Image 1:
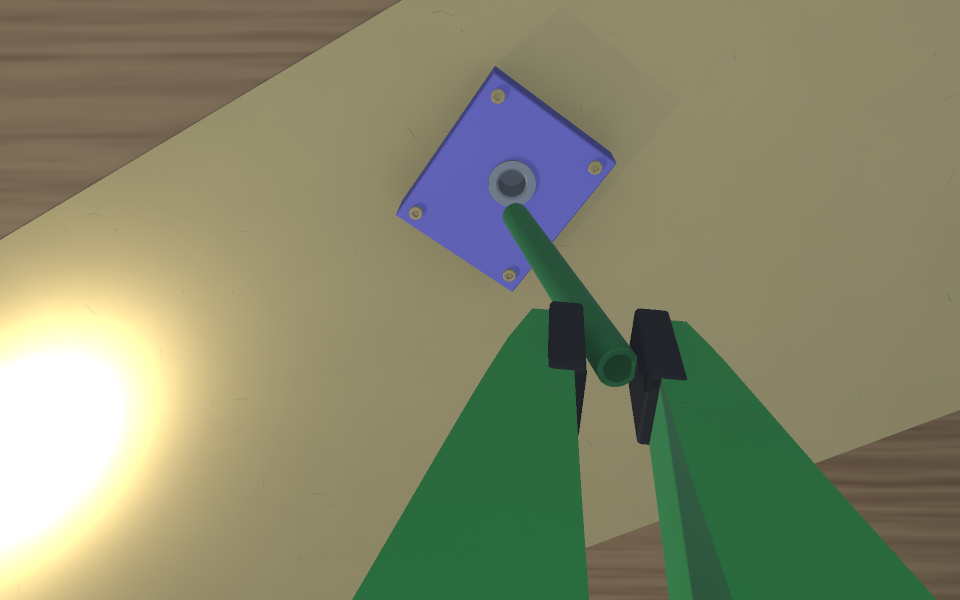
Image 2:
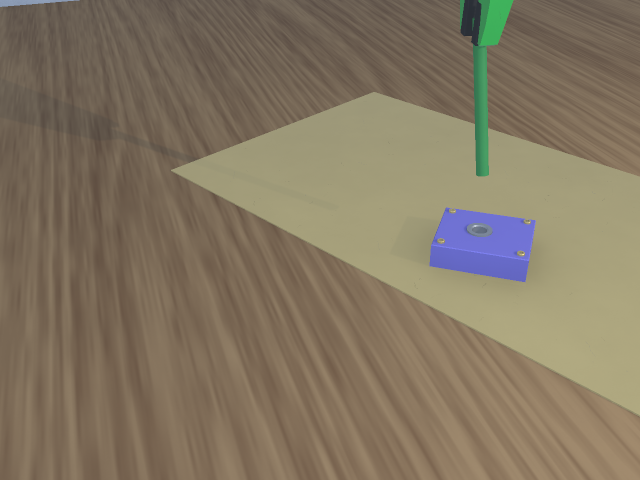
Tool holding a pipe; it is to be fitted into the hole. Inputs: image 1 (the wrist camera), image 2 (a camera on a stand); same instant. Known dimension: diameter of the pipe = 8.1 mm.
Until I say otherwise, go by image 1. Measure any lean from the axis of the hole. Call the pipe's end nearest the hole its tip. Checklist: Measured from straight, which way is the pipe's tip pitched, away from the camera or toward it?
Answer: The tip is pitched 2° away from the camera.
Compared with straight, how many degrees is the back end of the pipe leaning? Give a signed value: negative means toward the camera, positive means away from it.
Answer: -2°
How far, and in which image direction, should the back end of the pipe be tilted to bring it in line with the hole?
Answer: 10° to the left
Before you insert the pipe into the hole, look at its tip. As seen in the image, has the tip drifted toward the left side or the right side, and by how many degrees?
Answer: The left side, 10 degrees
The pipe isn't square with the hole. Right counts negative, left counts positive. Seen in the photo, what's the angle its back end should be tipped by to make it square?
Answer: 10°
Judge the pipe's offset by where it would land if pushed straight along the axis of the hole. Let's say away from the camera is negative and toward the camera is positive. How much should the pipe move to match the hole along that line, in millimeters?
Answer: -2.2 mm
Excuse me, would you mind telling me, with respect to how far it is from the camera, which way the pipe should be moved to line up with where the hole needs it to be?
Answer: Farther from the camera
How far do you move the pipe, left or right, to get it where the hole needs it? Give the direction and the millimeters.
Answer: 0.7 mm left
